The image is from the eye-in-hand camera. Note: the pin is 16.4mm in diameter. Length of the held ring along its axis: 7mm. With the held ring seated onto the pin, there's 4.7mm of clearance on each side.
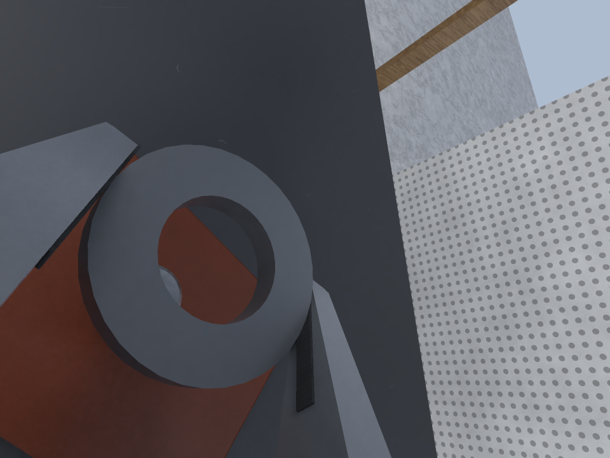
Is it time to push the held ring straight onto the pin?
Yes. It's lined up and straight, so push it straight on.
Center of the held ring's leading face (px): [206, 264]
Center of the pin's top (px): [153, 294]
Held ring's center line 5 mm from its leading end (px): [218, 259]
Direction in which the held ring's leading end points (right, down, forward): [-0.65, 0.27, 0.71]
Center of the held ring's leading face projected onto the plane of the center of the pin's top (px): [157, 286]
